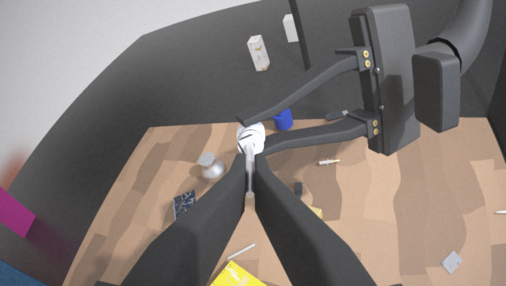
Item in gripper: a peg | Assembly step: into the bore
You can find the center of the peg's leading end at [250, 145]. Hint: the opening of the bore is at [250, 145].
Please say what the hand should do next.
Shift the peg 0.05 cm right and 0.15 cm away from the camera. Then slide it straight in.
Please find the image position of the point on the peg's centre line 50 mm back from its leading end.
[250, 191]
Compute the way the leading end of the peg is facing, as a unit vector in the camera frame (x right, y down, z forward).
[-0.01, -0.46, 0.89]
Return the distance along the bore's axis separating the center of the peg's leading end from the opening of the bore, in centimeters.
0.18 cm
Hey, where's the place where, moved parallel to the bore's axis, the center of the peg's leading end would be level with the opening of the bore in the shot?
[250, 143]
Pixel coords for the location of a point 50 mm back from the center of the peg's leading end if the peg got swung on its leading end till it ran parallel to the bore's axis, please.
[249, 192]
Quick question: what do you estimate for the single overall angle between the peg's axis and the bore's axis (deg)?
1°
